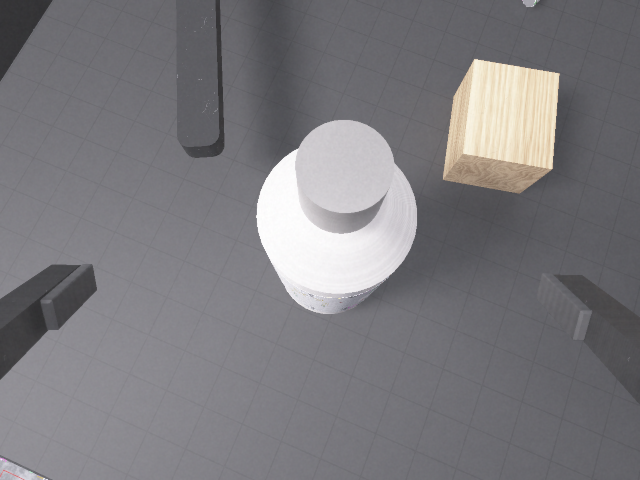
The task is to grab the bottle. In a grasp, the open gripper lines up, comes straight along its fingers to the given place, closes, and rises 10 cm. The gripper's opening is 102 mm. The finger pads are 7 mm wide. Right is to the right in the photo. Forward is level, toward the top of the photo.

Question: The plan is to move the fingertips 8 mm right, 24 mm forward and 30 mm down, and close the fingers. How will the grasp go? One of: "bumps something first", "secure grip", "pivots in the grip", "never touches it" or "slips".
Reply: slips
